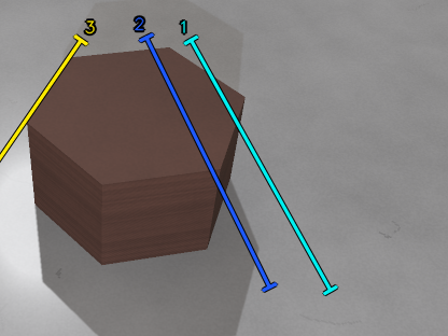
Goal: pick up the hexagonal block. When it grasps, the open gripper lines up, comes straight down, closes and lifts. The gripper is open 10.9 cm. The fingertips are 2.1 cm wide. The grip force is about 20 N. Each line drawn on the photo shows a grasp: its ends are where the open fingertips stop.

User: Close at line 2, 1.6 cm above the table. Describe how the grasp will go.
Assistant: It's held firmly, and lifts cleanly.
